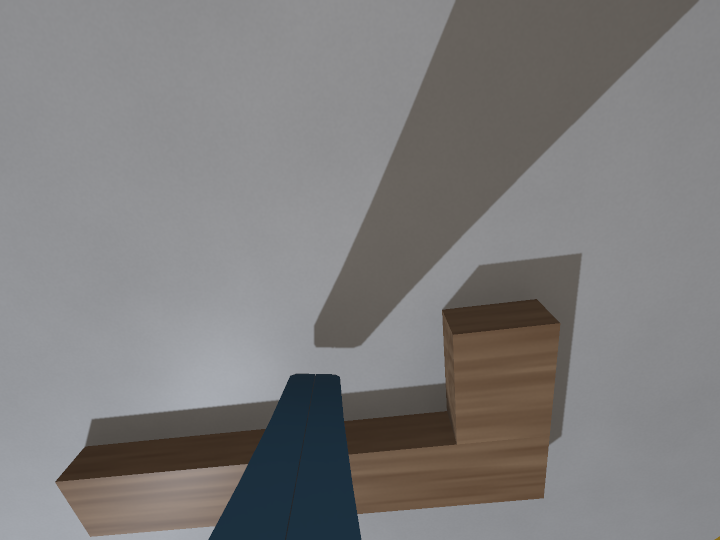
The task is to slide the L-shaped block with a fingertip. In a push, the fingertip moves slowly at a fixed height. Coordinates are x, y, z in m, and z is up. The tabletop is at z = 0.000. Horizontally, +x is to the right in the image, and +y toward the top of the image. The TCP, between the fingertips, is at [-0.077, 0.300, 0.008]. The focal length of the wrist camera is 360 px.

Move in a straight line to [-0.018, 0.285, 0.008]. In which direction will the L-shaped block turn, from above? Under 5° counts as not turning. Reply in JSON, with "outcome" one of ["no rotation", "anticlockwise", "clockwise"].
{"outcome": "clockwise"}

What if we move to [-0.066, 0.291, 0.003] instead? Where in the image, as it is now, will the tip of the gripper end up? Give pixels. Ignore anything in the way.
[357, 396]
